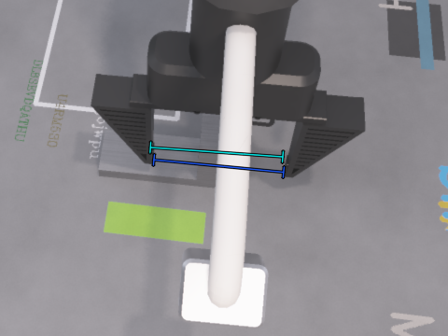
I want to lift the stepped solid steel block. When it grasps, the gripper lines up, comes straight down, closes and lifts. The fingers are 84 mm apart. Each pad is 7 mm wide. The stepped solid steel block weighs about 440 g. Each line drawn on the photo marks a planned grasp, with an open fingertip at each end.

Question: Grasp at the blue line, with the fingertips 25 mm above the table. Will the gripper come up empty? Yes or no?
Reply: No
